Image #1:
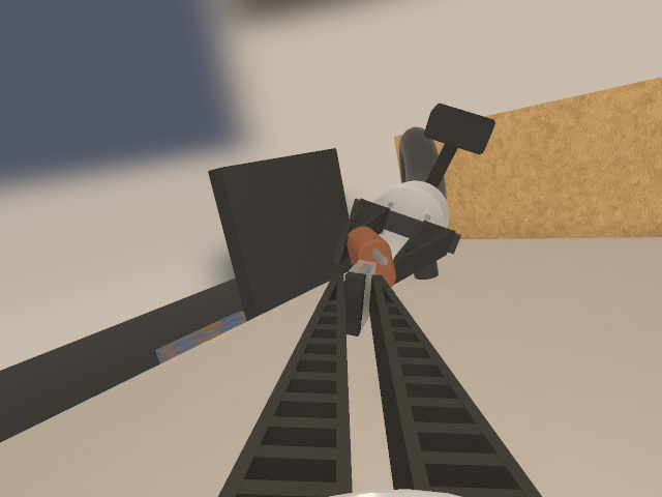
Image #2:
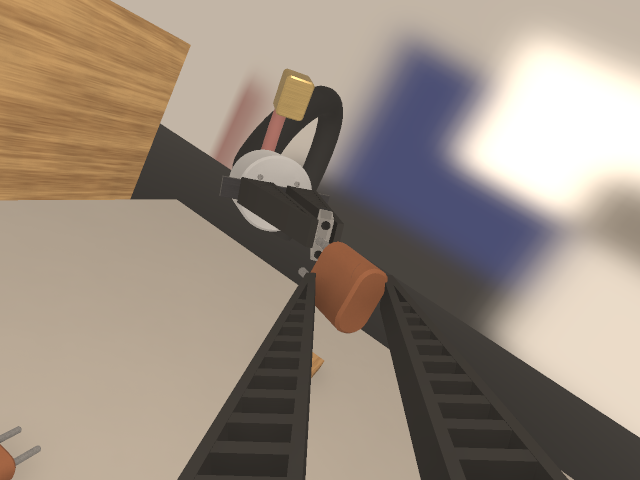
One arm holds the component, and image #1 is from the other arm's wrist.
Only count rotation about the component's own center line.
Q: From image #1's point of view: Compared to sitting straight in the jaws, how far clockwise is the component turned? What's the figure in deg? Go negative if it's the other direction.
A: -32

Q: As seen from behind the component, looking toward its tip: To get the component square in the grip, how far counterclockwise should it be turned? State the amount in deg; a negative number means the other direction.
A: +32

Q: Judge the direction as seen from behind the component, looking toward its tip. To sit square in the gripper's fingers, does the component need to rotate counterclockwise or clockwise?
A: counterclockwise
